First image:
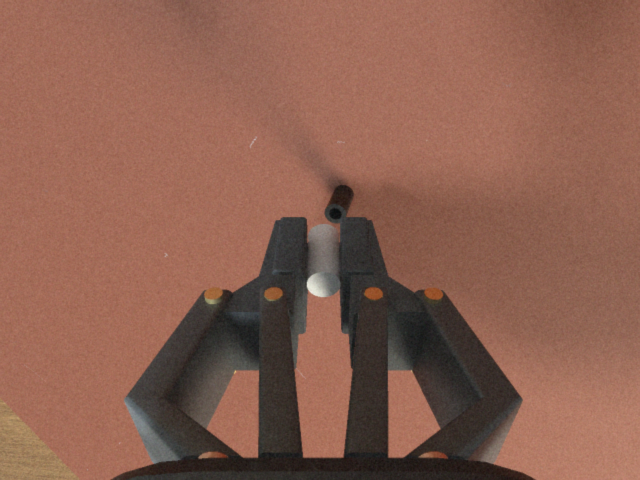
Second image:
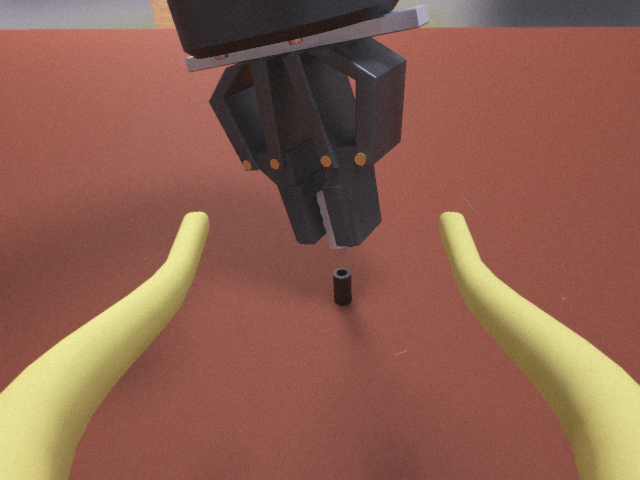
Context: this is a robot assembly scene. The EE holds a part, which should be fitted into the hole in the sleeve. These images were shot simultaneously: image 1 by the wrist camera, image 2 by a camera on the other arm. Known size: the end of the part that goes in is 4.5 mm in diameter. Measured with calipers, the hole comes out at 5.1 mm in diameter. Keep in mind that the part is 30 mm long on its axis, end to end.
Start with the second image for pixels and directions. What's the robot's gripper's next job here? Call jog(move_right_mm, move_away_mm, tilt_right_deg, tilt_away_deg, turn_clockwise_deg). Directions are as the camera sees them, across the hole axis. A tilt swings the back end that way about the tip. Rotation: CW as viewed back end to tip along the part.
jog(-1.2, 1.3, 11, -8, 0)
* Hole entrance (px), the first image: [335, 214]
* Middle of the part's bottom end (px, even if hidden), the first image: [323, 228]
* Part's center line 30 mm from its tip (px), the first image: [323, 283]
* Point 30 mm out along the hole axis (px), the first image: [315, 258]
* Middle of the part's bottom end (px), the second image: [343, 253]
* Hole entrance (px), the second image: [341, 272]
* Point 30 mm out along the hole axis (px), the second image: [339, 218]
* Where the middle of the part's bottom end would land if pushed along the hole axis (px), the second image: [344, 274]
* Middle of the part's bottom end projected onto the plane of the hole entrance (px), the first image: [331, 212]
